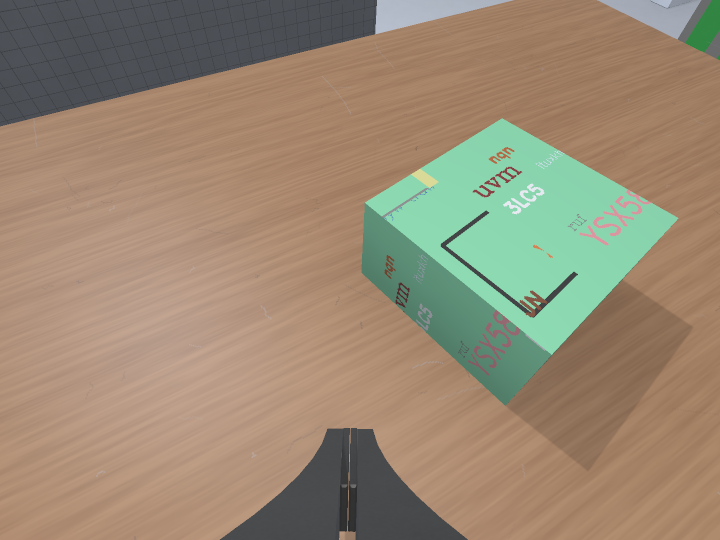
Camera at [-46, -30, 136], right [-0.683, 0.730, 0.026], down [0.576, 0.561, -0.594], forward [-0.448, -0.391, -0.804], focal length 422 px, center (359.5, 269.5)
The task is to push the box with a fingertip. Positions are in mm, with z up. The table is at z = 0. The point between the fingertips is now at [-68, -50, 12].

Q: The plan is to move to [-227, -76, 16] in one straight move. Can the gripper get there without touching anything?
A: No.

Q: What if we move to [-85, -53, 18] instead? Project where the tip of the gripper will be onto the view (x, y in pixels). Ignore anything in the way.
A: [383, 391]
